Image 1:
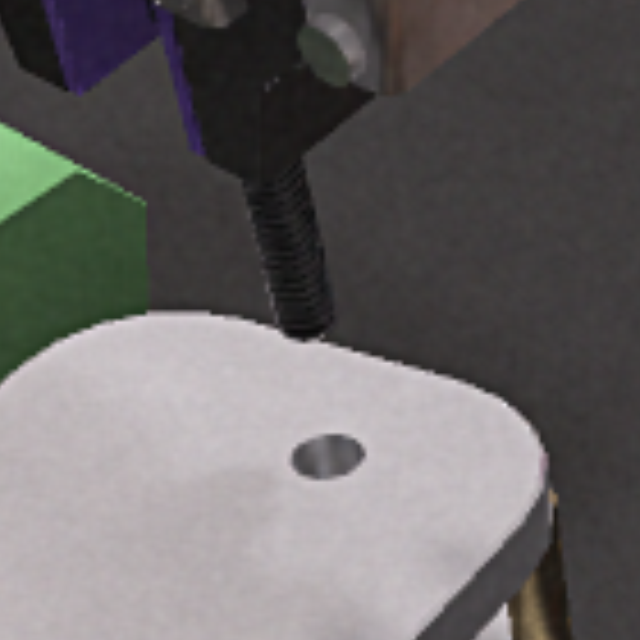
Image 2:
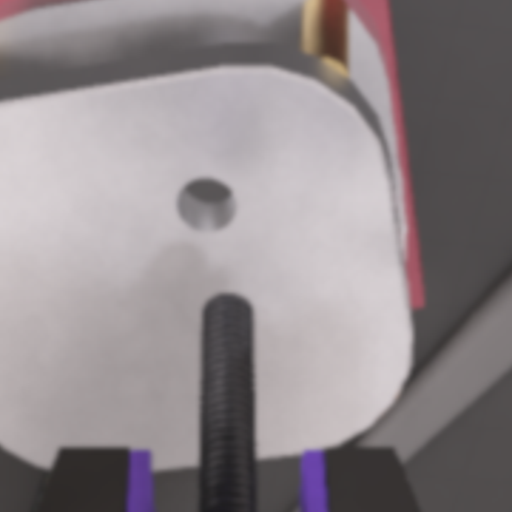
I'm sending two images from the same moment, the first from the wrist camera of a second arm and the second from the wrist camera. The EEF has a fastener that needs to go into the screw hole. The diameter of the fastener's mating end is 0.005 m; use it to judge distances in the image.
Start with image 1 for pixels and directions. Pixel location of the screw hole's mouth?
(327, 456)
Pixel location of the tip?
(309, 322)
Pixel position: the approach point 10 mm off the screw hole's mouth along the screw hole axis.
(311, 354)
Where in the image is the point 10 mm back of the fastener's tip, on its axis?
(285, 224)
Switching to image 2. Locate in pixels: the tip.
(227, 311)
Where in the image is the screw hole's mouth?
(206, 205)
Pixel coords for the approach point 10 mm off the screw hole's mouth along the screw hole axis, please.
(199, 257)
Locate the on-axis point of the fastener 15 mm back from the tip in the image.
(227, 425)
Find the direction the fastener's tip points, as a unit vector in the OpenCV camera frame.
[0.00, -0.76, 0.65]
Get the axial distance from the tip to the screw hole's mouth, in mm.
15.6
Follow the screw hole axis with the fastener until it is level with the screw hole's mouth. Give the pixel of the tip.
(236, 226)
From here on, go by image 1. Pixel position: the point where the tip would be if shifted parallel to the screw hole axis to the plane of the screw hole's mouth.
(334, 483)
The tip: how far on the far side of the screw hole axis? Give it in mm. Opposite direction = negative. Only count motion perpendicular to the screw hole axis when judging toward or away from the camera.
-3.7
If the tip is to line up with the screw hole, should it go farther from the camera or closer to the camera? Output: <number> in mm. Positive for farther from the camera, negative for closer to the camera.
+3.7
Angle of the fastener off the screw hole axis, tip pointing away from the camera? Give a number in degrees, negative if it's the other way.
+7.3
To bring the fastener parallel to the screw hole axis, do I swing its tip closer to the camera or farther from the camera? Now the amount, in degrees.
7.3° closer
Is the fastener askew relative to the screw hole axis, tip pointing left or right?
right
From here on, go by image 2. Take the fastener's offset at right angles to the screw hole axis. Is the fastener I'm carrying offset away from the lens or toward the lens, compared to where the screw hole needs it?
It's offset away from the lens.
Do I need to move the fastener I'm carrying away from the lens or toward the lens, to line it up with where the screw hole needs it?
I need to move it toward the lens.
